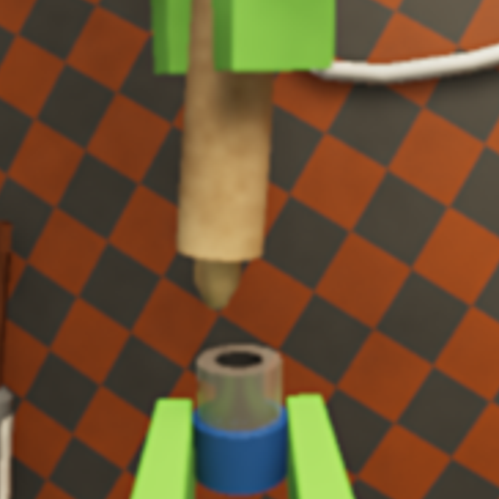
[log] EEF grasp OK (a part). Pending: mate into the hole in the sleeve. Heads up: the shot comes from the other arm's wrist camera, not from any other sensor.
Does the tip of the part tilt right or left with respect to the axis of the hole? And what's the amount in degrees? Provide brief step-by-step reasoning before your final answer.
Tip at (215, 306)
30 mm back along its center line: (226, 137)
If it were straight, that would be at (211, 136)
The difference has a component of 15.6 px right
At about 5.86 px/mm, that's 15.6 / 5.86 = 2.7 mm
Its tail end leans asin(2.7 / 30) = 5° that way, so its tip points left
Answer: 5° left

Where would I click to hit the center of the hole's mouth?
(239, 359)

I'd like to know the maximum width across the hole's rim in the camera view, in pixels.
49

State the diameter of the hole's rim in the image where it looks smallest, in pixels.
18

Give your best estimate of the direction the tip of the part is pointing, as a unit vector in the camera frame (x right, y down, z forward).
[-0.06, 0.98, 0.18]

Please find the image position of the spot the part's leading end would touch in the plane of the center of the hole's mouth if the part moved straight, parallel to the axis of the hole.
(217, 365)
